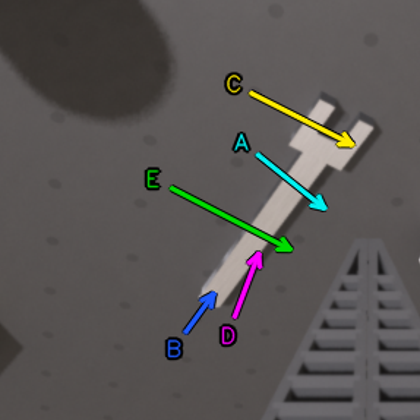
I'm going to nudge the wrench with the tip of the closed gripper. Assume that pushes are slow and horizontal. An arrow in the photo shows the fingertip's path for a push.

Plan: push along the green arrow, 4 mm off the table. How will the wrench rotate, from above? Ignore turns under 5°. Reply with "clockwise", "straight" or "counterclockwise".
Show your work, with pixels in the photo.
The push goes from [171, 188] to [290, 249].
In the photo, it goes mostly right.
The center of mass is at [277, 206].
The push's line passes below the center of mass.
Pushing right, below the center of mass, turns it counterclockwise.
Answer: counterclockwise
